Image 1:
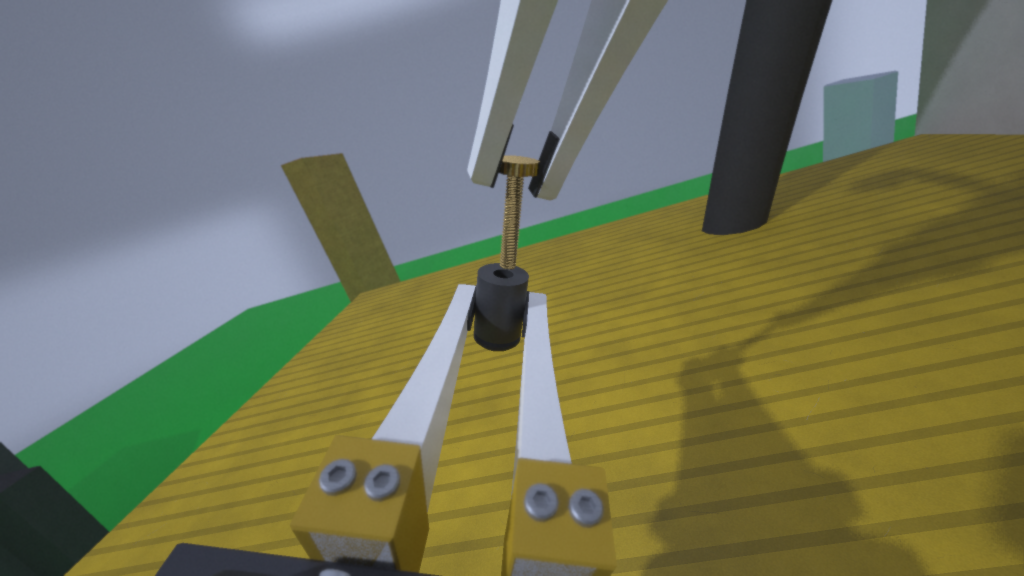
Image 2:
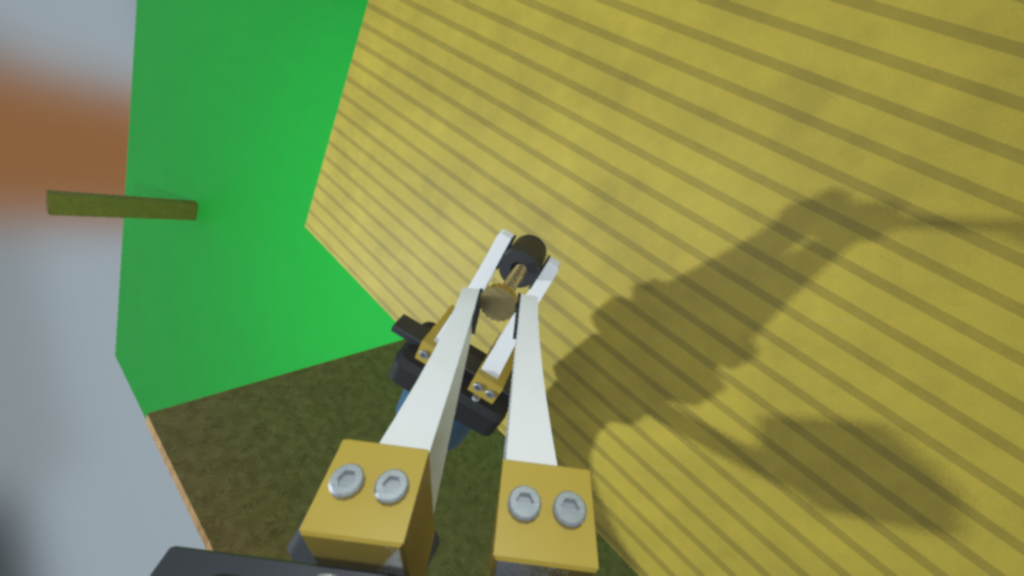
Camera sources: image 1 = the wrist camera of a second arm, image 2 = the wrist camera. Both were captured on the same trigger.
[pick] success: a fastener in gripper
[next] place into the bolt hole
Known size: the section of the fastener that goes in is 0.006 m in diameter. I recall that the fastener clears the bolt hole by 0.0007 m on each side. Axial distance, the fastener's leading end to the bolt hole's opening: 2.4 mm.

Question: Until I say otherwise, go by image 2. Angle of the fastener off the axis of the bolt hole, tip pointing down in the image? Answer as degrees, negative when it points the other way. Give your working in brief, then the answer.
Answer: Tip at [520, 269]
30 mm back along its center line: [502, 296]
If it were straight, that would be at [503, 297]
The difference has a component of 0.2 px up in the image
At about 2.34 px/mm, that's 0.2 / 2.34 = 0.1 mm
Its back end leans asin(0.1 / 30) = 0° that way
So: 0
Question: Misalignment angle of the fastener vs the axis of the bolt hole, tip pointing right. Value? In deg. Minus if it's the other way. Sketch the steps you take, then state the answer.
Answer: Tip at [520, 269]
30 mm back along its center line: [502, 296]
If it were straight, that would be at [503, 297]
The difference has a component of 1.5 px left
At about 2.51 px/mm, that's 1.5 / 2.51 = 0.6 mm
Its back end leans asin(0.6 / 30) = 1° that way, so its tip points right
So: 1
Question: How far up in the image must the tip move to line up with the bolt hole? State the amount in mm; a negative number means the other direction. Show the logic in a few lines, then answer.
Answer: Tip at [520, 269], bolt hole at [517, 269]
Gap along the axis ≈ 2.4 mm
Pushed straight in, it lands at [521, 268]
Its miss has a component of 1.8 px up in the image
Scale that way ≈ 2.01 px/mm
Offset = 1.8 / 2.01 = 0.9 mm
So: -0.9
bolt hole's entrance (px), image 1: [503, 273]
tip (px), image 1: [507, 266]
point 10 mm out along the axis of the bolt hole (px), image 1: [506, 247]
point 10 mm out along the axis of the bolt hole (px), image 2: [512, 277]
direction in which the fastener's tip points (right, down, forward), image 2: [0.26, -0.39, 0.88]
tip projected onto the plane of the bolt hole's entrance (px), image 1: [507, 272]
